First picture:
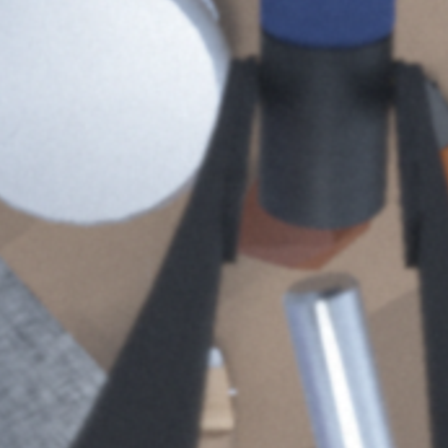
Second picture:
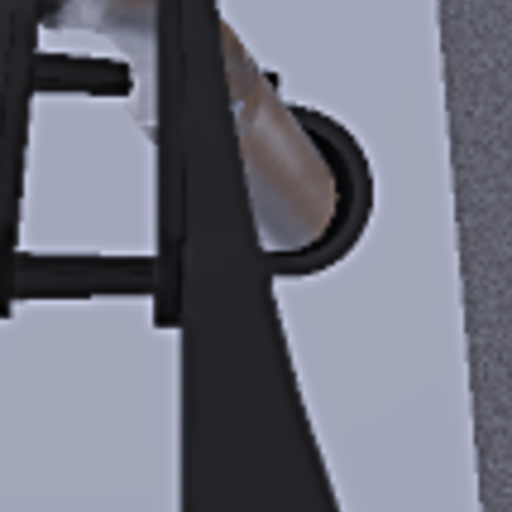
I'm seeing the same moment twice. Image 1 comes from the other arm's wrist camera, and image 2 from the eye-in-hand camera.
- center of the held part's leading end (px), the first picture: (319, 282)
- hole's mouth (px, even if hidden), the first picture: (322, 199)
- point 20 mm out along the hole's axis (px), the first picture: (318, 333)
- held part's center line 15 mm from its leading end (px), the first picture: (344, 391)
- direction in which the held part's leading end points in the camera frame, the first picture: [-0.22, -0.97, -0.07]
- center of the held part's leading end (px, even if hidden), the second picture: (282, 198)
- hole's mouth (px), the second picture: (289, 191)
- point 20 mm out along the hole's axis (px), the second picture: (307, 203)
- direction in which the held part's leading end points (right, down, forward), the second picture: [0.26, 0.36, 0.90]
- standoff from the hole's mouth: 11.3 mm
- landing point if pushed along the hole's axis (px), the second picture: (273, 191)
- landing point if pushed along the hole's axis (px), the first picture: (321, 205)
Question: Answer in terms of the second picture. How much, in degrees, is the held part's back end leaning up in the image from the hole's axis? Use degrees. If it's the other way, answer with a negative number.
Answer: 15
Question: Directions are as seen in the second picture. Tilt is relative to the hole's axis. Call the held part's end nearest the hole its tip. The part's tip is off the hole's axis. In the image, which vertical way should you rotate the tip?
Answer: Up
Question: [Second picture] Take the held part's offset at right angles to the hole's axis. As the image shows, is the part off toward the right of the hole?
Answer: No
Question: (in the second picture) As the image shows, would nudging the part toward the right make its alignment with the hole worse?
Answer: No
